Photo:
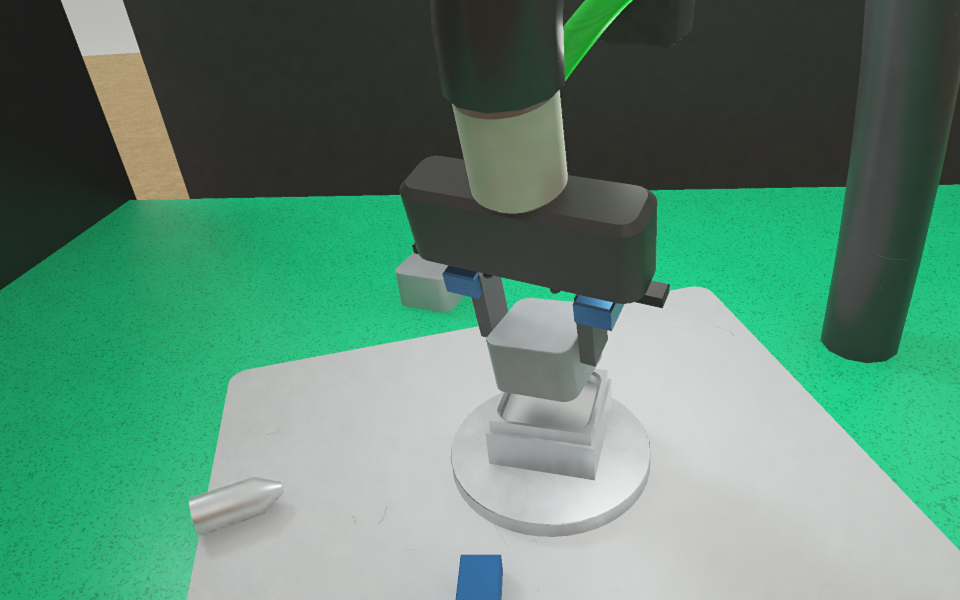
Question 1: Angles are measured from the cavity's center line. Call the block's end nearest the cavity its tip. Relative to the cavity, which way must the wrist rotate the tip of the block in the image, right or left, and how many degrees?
Left, 6 degrees

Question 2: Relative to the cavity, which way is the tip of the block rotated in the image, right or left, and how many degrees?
Right, 6 degrees

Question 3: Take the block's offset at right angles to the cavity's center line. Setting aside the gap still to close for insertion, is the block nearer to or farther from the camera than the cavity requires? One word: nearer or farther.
nearer

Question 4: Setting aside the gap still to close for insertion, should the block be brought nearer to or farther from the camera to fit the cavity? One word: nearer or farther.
farther

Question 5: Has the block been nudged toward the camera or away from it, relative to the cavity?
Toward it

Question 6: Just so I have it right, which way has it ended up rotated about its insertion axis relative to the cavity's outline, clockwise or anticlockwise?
Clockwise

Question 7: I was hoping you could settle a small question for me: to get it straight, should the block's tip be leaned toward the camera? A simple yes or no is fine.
No

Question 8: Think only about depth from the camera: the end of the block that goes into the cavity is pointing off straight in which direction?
Toward the camera

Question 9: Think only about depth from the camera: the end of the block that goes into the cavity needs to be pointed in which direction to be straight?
Away from the camera
